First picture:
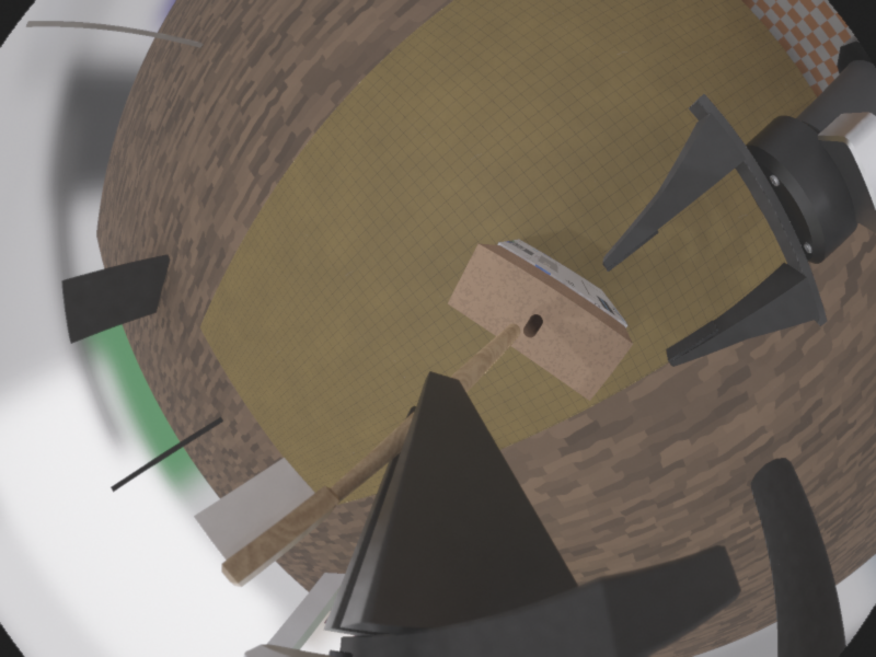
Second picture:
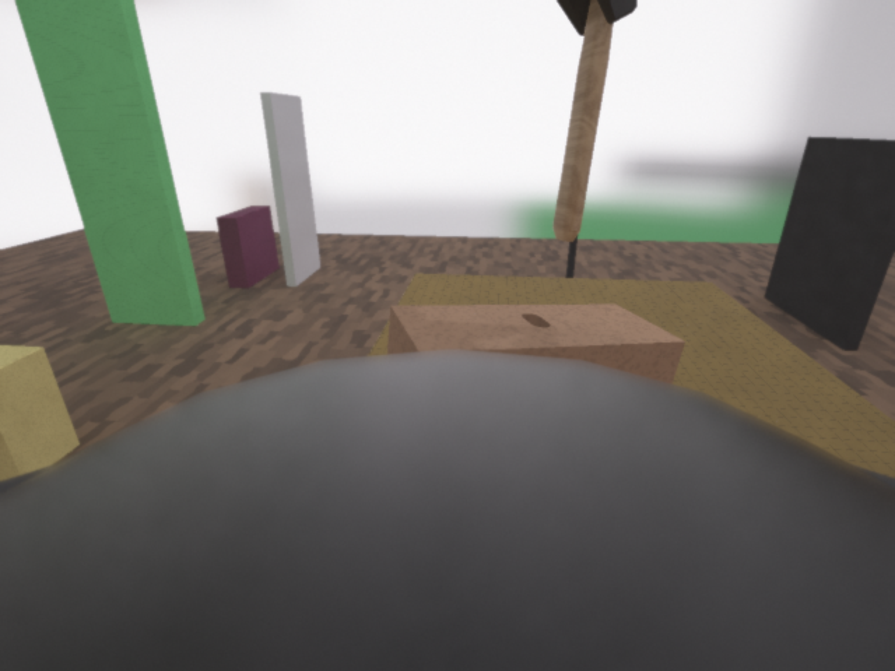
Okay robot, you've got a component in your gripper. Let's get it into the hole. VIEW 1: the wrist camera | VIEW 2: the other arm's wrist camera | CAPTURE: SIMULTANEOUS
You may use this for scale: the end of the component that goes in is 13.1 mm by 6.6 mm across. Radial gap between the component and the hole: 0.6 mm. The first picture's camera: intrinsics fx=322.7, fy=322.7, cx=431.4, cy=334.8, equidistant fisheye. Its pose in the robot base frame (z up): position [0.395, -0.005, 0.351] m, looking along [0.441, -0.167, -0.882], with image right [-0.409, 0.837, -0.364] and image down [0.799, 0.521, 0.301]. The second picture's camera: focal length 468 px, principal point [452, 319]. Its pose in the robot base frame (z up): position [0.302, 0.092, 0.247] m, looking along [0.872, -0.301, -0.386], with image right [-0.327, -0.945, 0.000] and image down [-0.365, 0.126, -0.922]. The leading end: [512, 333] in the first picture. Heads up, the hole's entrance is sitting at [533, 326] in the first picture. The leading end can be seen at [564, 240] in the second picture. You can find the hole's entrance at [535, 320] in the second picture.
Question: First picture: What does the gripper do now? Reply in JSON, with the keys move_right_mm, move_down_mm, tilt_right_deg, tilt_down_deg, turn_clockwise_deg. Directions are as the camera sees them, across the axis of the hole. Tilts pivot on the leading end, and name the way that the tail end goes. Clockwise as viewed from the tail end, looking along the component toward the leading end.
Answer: {"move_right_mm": 4.8, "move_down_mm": 2.6, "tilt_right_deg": 3, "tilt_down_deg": -4, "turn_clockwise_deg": -6}
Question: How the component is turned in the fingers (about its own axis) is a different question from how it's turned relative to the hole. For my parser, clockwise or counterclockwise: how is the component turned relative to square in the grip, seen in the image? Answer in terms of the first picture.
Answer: clockwise
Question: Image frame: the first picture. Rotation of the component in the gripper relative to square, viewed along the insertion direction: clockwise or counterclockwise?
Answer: Clockwise
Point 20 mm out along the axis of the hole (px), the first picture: [526, 334]
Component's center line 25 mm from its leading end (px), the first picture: [493, 351]
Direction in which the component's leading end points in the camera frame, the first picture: [0.51, -0.30, 0.81]
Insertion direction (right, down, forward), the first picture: [0.46, -0.24, 0.86]
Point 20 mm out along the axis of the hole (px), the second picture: [545, 268]
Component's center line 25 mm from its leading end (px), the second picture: [576, 166]
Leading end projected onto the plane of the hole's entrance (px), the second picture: [548, 320]
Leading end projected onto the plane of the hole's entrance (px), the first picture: [525, 320]
